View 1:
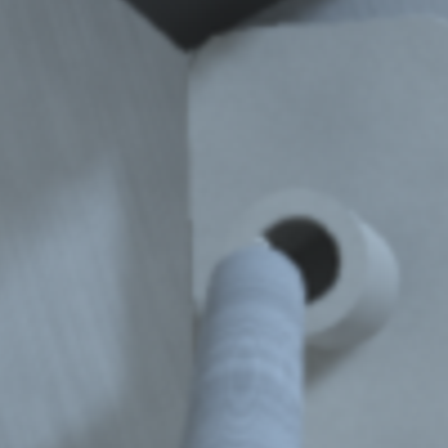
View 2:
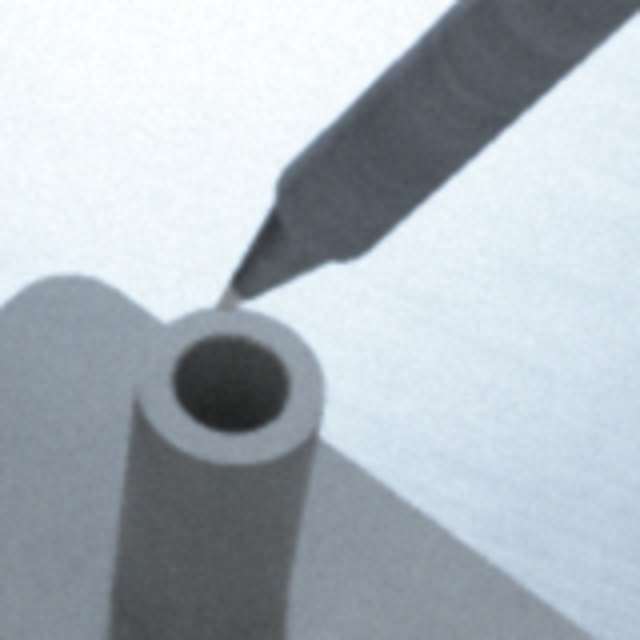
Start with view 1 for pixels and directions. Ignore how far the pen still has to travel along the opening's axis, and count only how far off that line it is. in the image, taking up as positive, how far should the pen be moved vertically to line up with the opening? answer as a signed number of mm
-0.9 mm

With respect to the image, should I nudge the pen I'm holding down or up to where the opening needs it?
down

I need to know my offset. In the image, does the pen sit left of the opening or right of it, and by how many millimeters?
Left of it, 1.7 mm

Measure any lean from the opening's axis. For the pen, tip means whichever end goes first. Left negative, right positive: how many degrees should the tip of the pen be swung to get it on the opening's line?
9°

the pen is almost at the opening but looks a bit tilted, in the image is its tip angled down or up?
its tip is angled up.

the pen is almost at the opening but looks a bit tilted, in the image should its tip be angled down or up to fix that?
its tip should be angled down.
